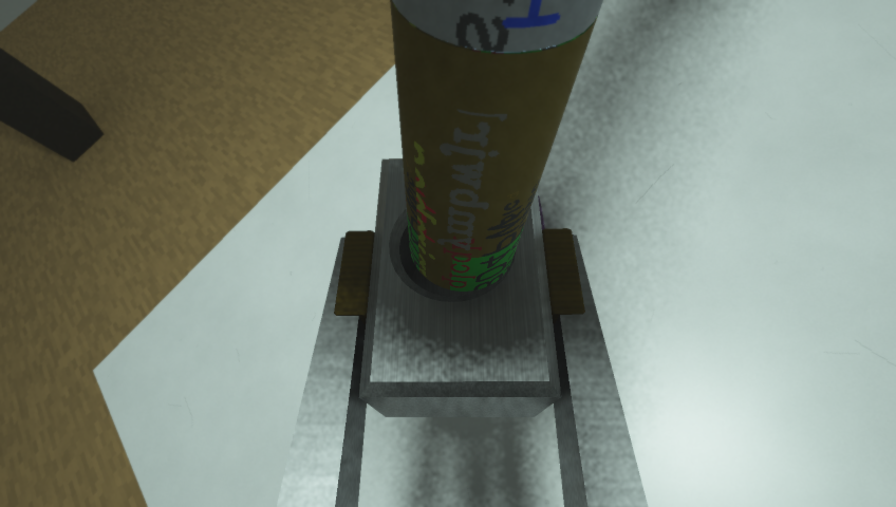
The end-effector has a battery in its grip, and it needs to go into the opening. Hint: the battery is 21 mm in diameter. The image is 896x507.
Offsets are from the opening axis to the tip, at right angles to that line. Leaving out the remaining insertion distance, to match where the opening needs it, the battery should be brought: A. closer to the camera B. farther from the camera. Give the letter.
B
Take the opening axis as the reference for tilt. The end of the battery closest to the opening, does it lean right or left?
It leans left.
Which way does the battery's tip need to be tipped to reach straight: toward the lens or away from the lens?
Away from the lens, by 2°.
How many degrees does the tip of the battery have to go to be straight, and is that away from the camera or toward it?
2°, away from the camera
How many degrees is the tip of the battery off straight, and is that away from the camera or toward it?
2°, toward the camera
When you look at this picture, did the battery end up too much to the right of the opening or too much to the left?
right
